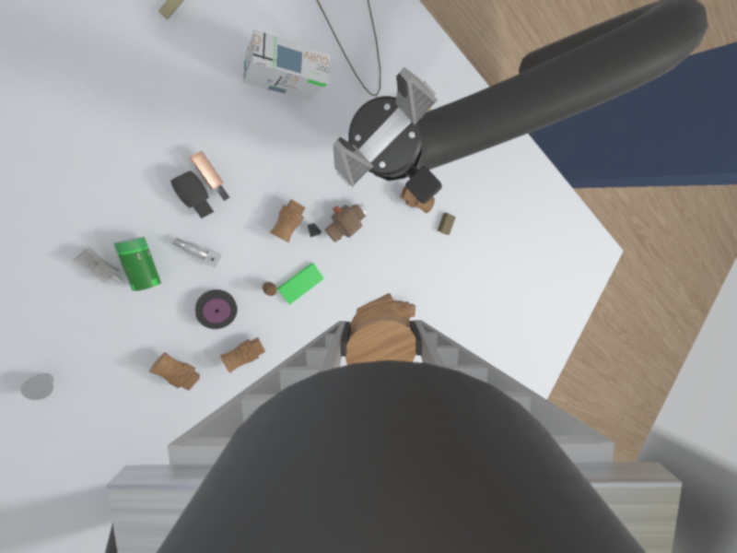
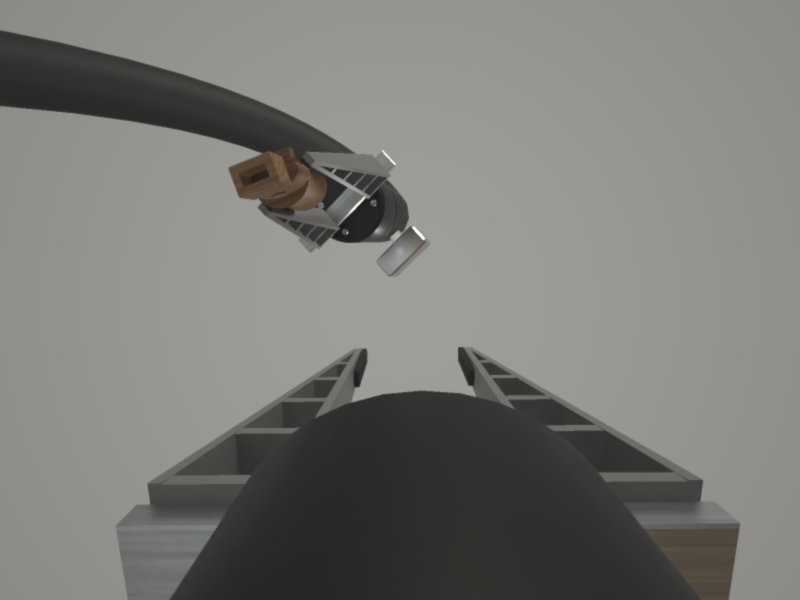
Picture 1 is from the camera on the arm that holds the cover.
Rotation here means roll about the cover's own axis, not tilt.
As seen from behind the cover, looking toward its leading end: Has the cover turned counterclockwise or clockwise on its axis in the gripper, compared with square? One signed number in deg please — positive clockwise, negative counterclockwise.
-26
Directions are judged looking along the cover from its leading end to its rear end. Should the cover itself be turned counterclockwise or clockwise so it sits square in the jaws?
counterclockwise
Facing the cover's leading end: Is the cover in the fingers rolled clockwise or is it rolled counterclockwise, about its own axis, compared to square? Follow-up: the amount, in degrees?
clockwise, 26°
